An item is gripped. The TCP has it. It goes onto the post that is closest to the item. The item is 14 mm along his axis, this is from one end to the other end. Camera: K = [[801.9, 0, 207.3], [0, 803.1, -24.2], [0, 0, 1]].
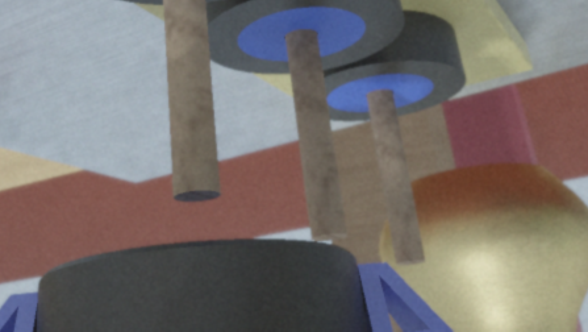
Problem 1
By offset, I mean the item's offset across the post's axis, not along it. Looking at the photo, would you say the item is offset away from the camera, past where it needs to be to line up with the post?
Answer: Yes
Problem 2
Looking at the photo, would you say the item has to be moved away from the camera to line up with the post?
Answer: No
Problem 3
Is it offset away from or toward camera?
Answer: Away
